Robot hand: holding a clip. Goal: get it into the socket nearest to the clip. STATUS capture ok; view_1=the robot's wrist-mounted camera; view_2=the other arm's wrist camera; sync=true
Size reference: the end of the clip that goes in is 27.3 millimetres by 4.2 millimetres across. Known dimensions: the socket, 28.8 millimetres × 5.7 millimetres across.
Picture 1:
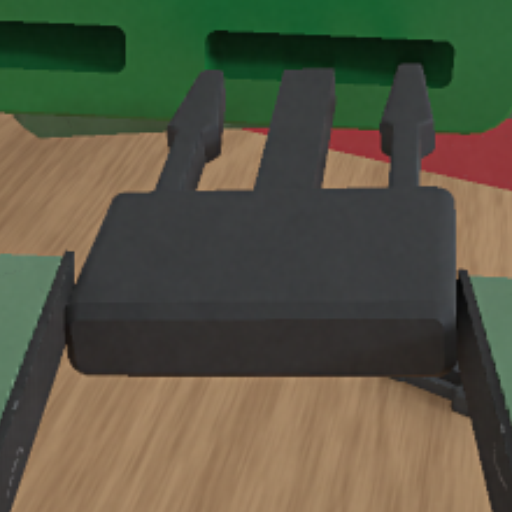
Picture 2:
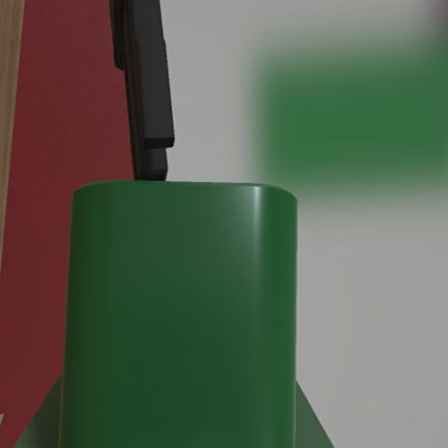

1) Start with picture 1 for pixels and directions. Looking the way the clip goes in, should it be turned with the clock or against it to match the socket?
With it

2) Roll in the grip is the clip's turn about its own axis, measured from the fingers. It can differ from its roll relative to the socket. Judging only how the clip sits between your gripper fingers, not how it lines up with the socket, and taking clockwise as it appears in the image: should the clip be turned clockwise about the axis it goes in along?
Yes

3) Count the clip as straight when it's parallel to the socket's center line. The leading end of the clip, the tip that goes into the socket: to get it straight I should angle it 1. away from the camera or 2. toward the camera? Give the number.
1

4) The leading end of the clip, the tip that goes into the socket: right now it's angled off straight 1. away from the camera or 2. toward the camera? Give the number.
2

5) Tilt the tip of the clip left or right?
Left

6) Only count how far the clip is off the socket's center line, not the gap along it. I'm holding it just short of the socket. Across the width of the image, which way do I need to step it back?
To the right.
